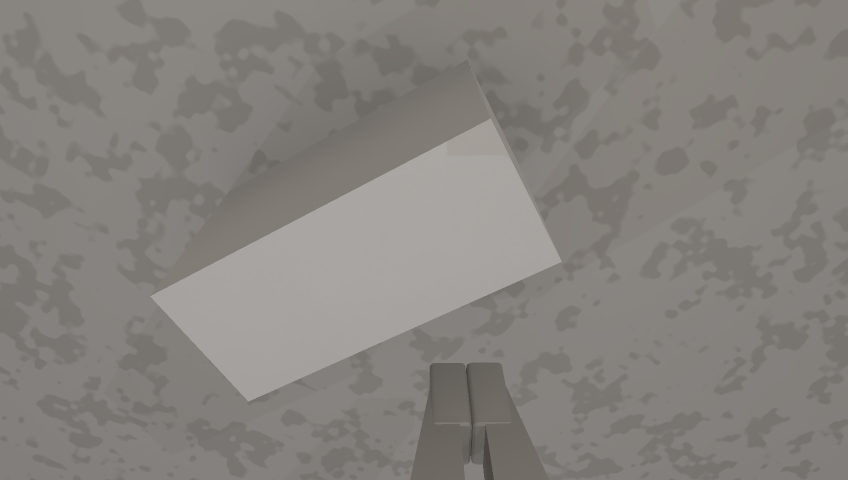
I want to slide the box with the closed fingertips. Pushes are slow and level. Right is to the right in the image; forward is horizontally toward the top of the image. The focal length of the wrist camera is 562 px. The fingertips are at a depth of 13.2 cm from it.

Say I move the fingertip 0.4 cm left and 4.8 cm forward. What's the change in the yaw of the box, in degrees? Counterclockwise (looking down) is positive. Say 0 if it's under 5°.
33

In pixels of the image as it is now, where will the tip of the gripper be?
(453, 193)
